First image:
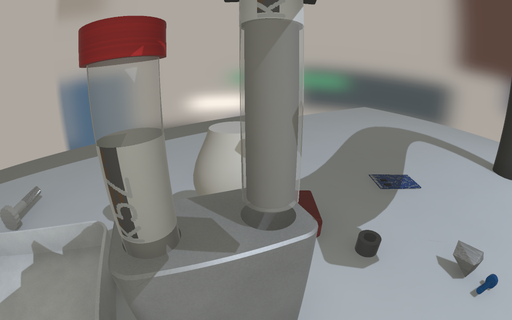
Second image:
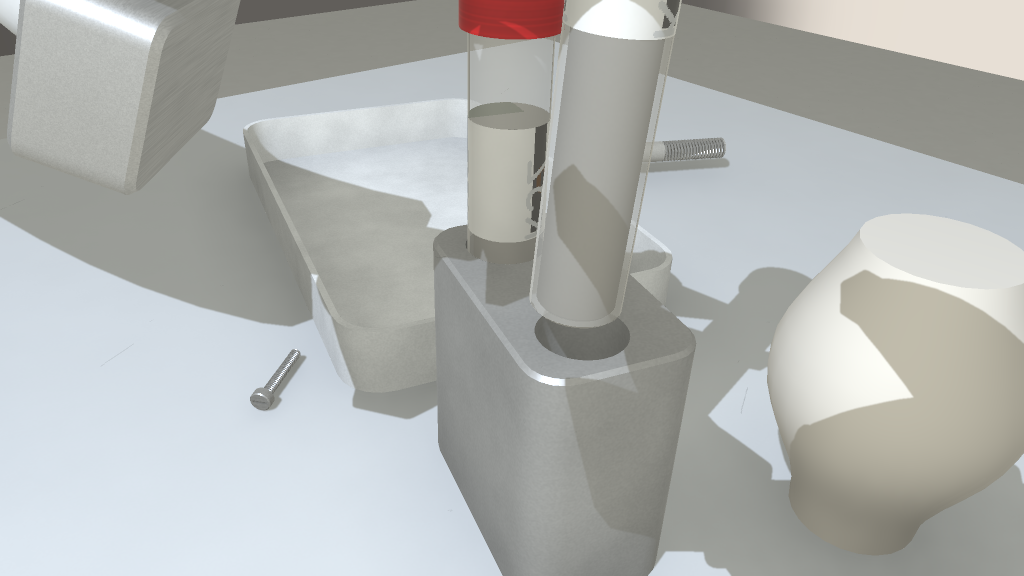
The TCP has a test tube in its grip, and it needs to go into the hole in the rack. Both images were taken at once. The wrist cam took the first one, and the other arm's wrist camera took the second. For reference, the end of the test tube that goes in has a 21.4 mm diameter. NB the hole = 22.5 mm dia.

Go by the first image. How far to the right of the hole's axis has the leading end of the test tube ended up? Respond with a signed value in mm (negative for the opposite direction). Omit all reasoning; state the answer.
1
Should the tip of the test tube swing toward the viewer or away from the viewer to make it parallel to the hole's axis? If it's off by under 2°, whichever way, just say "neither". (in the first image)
Away
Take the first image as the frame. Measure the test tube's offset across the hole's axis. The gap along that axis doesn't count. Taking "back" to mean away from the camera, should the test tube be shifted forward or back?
back
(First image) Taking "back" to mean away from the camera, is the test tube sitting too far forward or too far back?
too far forward
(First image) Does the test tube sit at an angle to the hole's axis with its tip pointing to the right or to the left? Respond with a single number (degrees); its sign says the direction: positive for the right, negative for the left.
1.0
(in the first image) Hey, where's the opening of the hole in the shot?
[268, 213]
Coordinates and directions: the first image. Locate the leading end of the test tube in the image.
[270, 200]
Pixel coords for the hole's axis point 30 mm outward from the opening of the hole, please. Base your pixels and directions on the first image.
[270, 141]
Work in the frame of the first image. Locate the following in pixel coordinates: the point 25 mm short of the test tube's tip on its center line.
[271, 135]
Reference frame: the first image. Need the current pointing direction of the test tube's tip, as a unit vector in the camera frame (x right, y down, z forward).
[0.01, 0.95, 0.31]
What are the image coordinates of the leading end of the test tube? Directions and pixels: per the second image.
[574, 305]
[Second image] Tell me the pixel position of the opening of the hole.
[582, 332]
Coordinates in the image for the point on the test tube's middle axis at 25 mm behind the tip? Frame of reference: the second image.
[590, 206]
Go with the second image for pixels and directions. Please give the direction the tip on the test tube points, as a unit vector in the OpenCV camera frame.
[-0.09, 0.85, 0.51]
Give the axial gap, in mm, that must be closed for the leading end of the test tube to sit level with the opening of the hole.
8 mm
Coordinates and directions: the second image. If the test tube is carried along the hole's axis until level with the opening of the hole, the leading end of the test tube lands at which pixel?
[572, 332]
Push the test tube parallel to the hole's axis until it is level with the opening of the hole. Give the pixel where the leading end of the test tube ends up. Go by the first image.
[269, 216]
